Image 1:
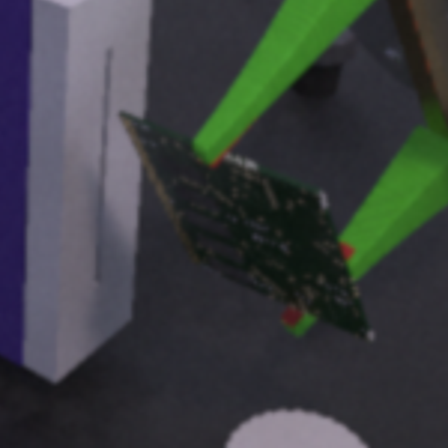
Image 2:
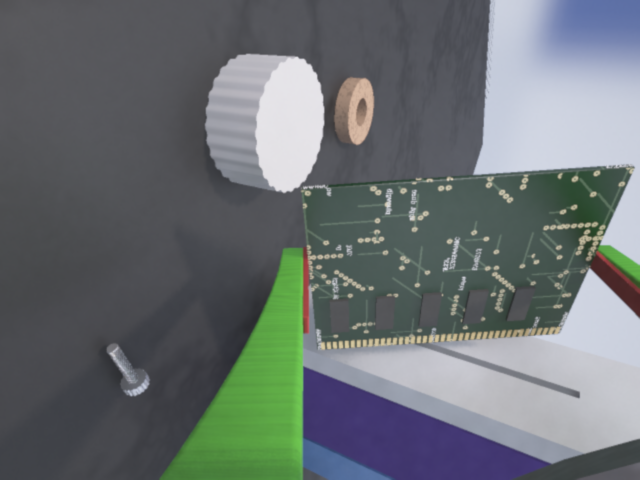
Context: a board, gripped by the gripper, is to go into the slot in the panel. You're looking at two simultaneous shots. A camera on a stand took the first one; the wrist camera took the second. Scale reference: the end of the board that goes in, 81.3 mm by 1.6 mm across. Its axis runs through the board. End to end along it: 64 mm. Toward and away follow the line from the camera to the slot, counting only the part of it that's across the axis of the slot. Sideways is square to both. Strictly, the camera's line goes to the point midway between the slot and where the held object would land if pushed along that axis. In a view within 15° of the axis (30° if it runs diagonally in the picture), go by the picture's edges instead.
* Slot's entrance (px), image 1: (102, 171)
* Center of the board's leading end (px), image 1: (158, 191)
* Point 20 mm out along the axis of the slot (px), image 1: (157, 196)
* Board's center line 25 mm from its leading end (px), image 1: (229, 221)
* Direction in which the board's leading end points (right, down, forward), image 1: [-0.80, -0.25, 0.54]
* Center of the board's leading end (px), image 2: (437, 340)
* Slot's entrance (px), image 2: (452, 353)
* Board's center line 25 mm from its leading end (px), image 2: (446, 288)
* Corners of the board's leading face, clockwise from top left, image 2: (322, 346), (551, 331), (553, 334), (322, 350)
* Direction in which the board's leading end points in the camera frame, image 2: [0.06, 0.77, 0.63]
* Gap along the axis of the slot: 15 mm
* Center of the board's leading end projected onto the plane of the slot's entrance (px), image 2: (434, 366)
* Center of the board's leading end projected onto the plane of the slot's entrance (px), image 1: (118, 173)
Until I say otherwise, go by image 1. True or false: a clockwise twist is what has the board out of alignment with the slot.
False
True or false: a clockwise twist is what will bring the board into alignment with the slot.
True
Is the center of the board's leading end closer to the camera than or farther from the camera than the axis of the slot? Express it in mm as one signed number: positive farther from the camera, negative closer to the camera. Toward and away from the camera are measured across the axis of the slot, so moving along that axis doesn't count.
9
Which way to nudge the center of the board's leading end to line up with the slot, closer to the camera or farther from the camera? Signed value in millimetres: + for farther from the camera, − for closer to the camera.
-9
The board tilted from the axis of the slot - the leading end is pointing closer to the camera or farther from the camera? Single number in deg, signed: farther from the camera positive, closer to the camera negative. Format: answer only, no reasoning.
2
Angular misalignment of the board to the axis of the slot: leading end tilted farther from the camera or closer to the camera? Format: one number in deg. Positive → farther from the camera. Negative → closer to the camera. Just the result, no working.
2
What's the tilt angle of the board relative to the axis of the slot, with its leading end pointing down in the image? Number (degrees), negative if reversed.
1
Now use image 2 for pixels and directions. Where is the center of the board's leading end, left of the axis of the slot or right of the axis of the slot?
Left
